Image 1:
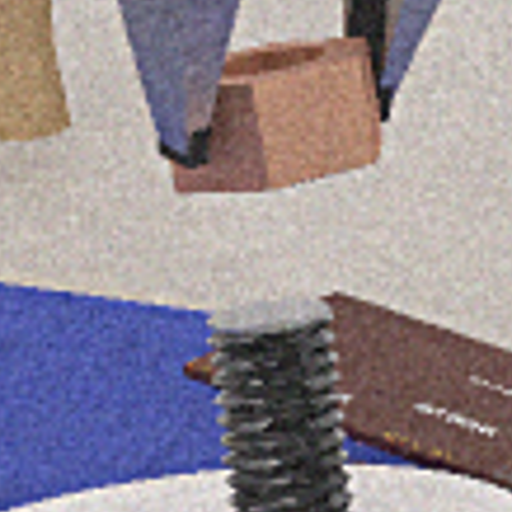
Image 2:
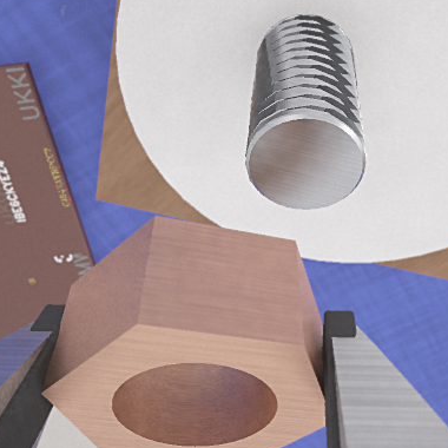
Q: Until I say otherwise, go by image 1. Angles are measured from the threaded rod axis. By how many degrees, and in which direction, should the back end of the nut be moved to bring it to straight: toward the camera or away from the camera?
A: 2°, away from the camera

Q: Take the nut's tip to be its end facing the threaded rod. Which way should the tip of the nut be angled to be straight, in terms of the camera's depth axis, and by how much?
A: Toward the camera, 2°

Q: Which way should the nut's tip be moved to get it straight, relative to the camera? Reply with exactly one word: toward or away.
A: toward

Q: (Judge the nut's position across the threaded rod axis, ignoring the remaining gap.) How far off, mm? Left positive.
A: -5.6 mm

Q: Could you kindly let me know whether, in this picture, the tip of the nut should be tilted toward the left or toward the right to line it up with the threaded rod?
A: The tip should be tilted toward the left.

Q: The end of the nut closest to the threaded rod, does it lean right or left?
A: It leans right.

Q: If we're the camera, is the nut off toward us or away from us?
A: away from us
